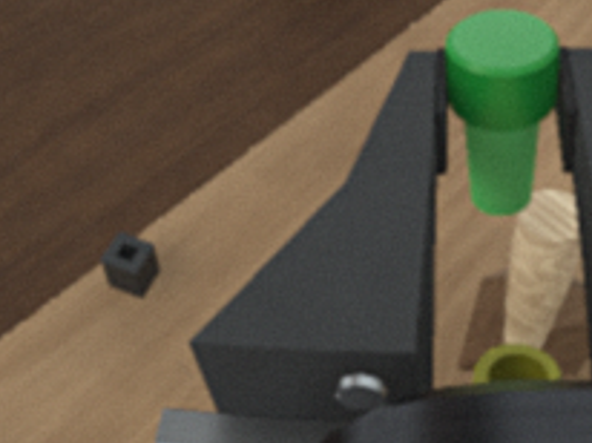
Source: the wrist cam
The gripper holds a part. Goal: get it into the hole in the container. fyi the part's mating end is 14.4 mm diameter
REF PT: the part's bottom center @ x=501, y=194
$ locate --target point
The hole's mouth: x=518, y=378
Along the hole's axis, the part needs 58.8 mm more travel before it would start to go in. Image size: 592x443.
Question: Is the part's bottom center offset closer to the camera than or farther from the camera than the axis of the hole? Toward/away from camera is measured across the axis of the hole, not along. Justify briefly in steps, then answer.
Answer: Bottom at x=501, y=194, hole at x=518, y=378
Gap along the axis ≈ 58.8 mm
Pushed straight in, it lands at x=474, y=349
Its miss has a component of 20.1 px farther from the camera
Scale that way ≈ 3.33 px/mm
Offset = 20.1 / 3.33 = 6.0 mm
=> farther

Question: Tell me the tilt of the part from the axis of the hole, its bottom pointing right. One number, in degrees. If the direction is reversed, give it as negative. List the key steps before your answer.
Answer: Bottom at x=501, y=194
30 mm back along its center line: x=502, y=77
If it were straight, that would be at x=519, y=82
The difference has a component of 18.4 px left
At about 5.51 px/mm, that's 18.4 / 5.51 = 3.3 mm
Its rear end leans asin(3.3 / 30) = 6° that way, so its bottom points right
=> 6

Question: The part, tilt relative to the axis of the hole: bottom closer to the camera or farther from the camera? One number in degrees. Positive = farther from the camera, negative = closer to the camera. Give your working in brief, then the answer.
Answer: If it were straight, the part would be seen about 43° from end-on
It's seen about 45° from end-on
Its rear end leans 45 - 43 = 2° farther from the camera, so its bottom points closer to the camera
=> -2
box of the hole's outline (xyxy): [487, 353, 549, 404]
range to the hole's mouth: 22.6 cm
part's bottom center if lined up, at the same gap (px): x=556, y=227
